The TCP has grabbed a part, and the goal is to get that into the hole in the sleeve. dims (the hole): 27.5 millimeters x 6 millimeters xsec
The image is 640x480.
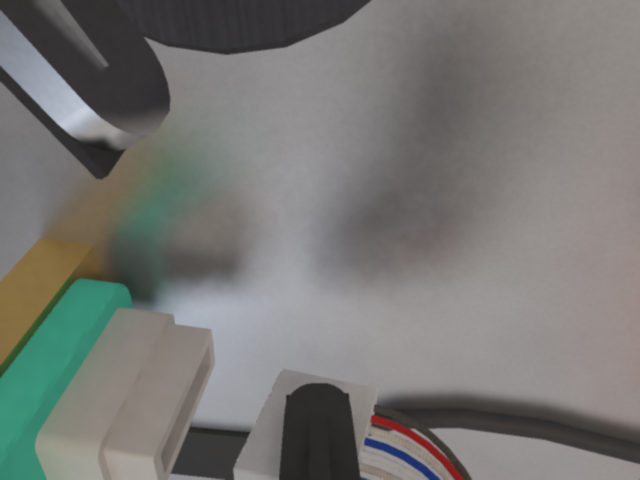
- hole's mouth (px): (188, 404)
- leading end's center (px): (259, 423)
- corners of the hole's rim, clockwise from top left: (208, 344), (210, 364), (164, 474), (160, 455)
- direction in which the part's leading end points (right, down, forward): [-0.96, -0.16, 0.22]
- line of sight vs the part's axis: 76 degrees
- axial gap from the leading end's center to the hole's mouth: 15.0 mm
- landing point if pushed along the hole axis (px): (185, 411)
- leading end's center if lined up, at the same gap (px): (261, 416)
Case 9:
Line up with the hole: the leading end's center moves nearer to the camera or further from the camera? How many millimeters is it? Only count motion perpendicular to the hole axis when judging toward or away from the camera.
1.0 mm further
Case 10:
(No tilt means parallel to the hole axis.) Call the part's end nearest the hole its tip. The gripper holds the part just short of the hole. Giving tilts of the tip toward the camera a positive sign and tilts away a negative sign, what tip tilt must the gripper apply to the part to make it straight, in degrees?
+4°
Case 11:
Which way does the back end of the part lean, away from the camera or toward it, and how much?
Toward the camera, 4 degrees.
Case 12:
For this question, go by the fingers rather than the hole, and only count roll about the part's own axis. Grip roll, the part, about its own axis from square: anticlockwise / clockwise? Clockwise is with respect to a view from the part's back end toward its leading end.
clockwise
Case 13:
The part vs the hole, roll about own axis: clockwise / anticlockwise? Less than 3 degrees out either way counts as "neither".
clockwise
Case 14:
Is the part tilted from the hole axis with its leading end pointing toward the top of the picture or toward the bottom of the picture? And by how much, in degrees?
4 degrees up
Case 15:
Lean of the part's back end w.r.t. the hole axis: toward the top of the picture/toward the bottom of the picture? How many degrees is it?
4 degrees down
